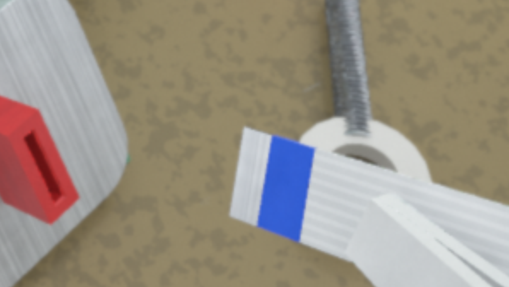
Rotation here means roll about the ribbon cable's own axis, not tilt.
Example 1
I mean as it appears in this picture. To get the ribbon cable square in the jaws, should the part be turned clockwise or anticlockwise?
anticlockwise

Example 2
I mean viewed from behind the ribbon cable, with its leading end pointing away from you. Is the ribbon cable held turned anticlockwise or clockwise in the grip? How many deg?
clockwise, 6 degrees
